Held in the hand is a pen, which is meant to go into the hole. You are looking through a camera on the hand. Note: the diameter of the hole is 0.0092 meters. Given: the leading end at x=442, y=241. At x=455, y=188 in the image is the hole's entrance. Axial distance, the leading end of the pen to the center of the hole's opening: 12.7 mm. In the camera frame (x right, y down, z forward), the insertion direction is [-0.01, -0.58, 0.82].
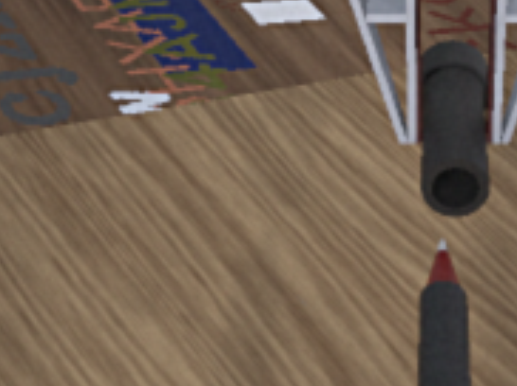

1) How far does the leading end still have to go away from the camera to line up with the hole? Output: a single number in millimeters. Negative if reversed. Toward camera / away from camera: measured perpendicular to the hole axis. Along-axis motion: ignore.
-4
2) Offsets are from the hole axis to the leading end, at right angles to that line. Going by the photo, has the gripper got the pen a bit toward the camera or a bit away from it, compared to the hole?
A bit away from the camera, 4 mm.
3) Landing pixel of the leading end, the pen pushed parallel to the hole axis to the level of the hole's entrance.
x=441, y=204
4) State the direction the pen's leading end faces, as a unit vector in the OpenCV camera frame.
[-0.01, -0.58, 0.82]
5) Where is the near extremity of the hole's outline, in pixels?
x=455, y=167
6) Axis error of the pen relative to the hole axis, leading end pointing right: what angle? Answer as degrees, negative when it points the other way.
0
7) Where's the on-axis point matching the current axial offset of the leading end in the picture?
x=456, y=225
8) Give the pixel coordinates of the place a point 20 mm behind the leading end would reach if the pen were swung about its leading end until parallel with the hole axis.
x=443, y=306
